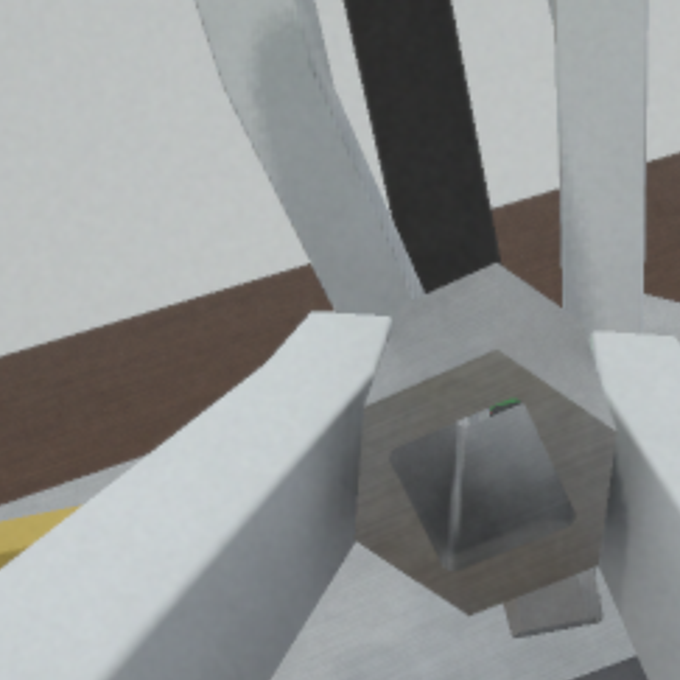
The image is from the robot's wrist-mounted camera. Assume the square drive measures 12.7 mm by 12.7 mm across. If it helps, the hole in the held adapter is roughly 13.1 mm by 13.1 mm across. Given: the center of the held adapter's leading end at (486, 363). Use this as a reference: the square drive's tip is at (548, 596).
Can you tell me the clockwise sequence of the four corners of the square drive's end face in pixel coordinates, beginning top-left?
(500, 568), (579, 552), (596, 623), (518, 638)
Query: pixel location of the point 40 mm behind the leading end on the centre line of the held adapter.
(482, 483)
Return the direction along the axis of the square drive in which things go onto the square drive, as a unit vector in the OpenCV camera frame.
[0.07, -0.27, 0.96]
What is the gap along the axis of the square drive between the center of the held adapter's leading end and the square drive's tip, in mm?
0.5 mm
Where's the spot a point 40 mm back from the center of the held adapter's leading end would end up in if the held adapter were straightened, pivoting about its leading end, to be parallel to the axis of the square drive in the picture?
(482, 483)
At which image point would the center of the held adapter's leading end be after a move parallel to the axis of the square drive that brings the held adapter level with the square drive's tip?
(486, 362)
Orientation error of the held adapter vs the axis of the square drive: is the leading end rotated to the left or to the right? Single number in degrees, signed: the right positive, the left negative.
0
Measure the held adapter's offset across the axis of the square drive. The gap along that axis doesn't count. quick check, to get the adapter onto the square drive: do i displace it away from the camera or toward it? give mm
away from the camera, 32.4 mm
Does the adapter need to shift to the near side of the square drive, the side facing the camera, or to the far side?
far
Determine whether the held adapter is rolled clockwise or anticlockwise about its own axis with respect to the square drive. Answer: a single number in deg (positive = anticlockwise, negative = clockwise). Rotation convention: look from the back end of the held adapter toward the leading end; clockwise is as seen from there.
11
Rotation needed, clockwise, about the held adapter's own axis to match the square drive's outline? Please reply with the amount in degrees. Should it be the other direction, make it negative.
11
